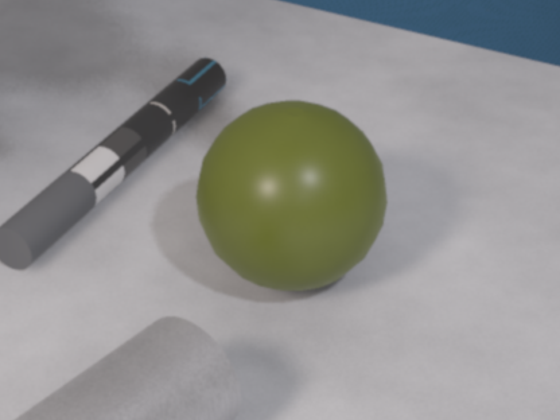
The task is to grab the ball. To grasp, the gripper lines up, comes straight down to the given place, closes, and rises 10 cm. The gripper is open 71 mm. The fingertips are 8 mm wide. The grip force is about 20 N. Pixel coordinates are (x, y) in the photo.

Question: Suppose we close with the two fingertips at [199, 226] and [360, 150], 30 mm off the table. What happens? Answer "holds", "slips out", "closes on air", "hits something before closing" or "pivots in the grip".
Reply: holds
